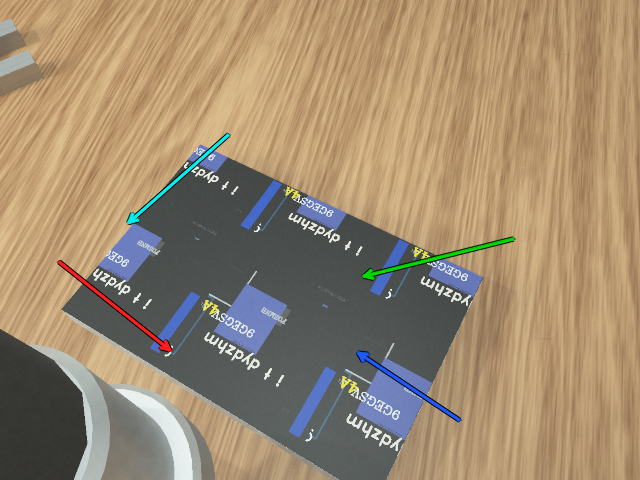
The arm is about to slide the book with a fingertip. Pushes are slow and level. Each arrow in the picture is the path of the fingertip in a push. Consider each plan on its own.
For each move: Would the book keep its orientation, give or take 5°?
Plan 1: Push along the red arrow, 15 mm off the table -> No.
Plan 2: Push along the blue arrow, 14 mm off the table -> Yes.
